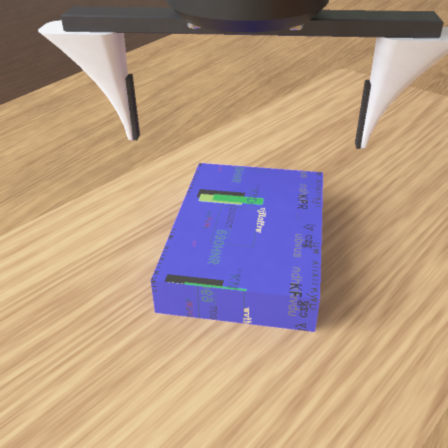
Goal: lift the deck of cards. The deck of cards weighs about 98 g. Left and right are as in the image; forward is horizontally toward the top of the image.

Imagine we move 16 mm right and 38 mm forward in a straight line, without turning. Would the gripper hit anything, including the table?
No.
